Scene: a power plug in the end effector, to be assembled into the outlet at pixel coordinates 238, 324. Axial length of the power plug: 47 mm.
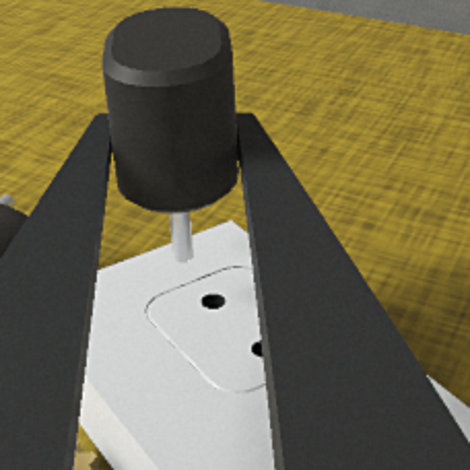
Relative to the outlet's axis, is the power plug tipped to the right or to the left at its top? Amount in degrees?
2° left
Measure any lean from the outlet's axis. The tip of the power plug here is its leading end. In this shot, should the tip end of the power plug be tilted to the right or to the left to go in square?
It should be tilted to the left.
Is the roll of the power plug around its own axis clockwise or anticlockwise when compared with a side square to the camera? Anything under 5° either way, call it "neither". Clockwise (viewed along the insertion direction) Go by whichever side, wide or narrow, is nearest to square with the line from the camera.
neither
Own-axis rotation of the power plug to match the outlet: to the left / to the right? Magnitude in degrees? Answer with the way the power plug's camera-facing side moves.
31° right
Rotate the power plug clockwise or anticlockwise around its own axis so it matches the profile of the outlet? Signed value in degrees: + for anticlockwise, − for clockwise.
+31
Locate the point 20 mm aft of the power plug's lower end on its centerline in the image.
(176,154)
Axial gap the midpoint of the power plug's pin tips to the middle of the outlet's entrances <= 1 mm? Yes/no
no
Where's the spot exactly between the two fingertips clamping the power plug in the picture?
(174,121)
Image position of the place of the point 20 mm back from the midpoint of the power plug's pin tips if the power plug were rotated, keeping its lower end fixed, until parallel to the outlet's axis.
(180,152)
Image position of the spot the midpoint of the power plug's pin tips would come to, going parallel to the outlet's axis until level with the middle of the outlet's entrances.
(184,273)
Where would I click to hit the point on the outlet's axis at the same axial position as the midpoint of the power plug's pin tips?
(238,281)
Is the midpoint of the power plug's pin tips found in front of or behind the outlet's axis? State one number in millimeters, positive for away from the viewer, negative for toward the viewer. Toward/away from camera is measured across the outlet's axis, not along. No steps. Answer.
+18.4
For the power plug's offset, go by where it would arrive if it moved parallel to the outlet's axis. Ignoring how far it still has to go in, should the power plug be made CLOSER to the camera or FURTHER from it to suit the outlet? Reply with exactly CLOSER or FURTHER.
CLOSER
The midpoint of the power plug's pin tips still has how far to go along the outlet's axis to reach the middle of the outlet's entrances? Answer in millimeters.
11.3 mm
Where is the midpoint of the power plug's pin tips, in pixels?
(183,232)
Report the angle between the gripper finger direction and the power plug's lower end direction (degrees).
87
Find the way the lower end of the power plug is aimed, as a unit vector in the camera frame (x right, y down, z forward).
[0.11, 0.89, 0.43]
